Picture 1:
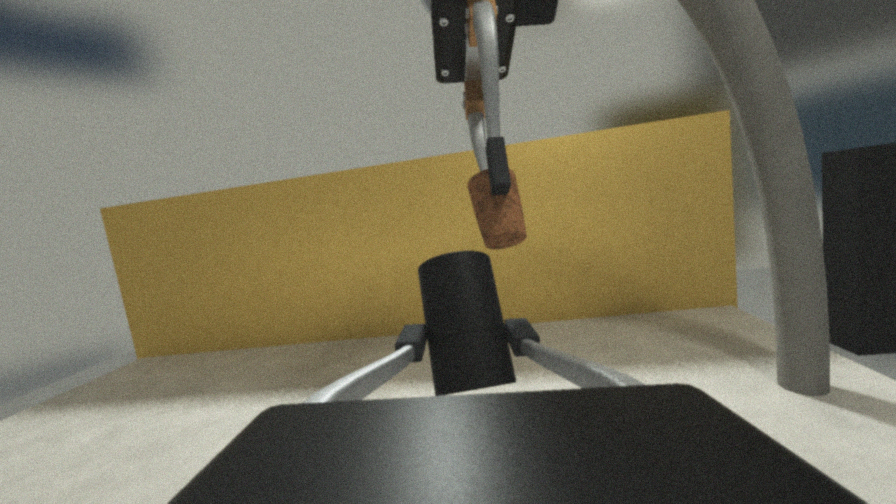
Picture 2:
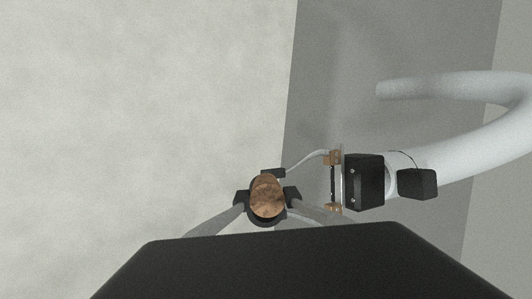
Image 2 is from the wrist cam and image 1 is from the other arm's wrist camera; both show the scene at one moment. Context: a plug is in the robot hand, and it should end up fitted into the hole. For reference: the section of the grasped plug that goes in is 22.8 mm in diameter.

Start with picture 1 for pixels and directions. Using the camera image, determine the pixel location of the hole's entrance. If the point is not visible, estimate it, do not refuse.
[453, 264]

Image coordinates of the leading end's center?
[505, 240]

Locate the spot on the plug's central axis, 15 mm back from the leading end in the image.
[498, 212]

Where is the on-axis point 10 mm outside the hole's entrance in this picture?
[450, 244]

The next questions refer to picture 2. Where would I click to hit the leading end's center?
[266, 184]

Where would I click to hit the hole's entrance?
[265, 210]

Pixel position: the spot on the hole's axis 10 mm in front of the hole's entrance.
[266, 215]

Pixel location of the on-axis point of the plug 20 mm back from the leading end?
[266, 193]

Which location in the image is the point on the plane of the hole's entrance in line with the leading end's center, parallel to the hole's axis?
[265, 181]

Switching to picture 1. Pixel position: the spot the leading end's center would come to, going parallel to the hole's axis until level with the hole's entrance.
[508, 254]

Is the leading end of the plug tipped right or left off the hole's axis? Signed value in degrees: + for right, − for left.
+1

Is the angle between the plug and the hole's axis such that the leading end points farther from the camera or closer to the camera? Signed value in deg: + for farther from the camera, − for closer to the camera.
0

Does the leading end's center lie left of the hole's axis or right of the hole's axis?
right

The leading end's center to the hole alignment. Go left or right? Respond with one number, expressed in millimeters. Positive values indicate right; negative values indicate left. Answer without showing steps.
-25.5
